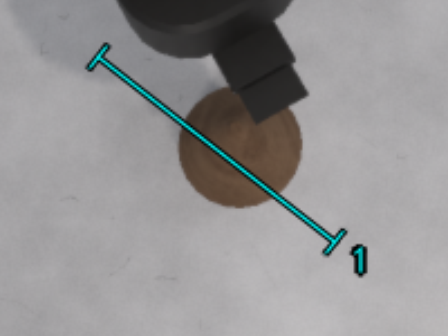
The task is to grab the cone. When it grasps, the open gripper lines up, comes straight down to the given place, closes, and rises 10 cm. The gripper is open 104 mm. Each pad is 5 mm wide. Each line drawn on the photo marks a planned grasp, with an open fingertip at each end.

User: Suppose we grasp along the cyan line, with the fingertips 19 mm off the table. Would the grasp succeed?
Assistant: No.
